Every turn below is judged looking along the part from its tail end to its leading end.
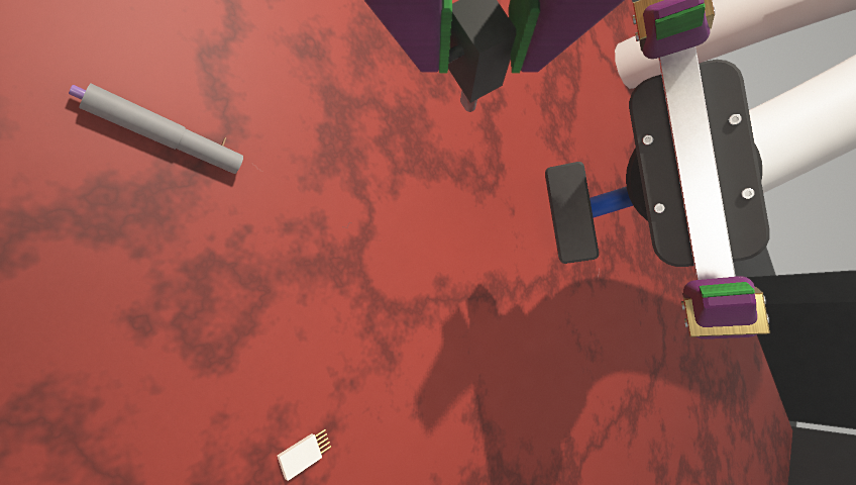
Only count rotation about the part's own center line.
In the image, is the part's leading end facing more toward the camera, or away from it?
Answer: away
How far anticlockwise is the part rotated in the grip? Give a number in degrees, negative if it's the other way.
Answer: 30
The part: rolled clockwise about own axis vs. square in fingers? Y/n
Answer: no
